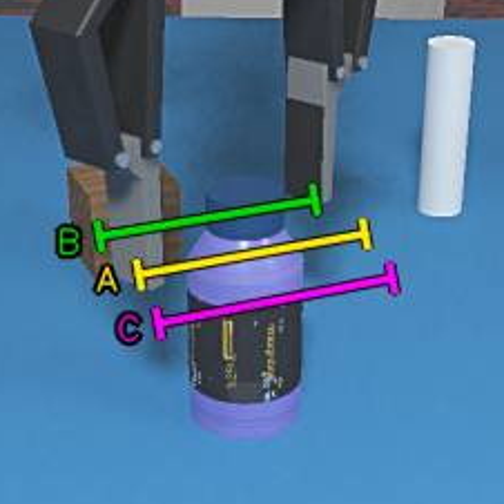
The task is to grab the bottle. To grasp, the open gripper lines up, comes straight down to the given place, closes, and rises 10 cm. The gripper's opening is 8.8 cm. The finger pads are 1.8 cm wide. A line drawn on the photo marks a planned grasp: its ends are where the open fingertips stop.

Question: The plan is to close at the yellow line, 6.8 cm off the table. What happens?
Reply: It's held firmly, and lifts cleanly.
